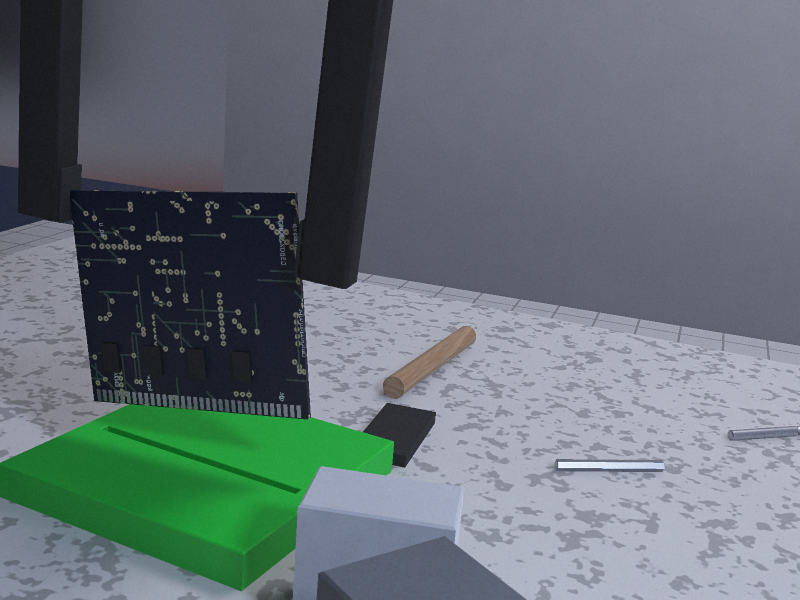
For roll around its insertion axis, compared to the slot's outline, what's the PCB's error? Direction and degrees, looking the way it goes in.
Counterclockwise 9°
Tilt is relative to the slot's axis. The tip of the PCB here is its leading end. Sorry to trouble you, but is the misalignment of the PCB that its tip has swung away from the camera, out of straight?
No
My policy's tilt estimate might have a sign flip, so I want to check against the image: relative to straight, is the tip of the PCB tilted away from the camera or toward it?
The tip is tilted toward the camera.
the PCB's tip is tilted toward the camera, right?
yes
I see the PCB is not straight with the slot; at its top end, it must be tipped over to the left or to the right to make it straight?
It must be tipped to the right.
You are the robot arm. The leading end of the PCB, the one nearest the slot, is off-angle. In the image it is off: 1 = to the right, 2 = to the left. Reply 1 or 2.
1
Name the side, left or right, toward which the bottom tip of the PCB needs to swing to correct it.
left
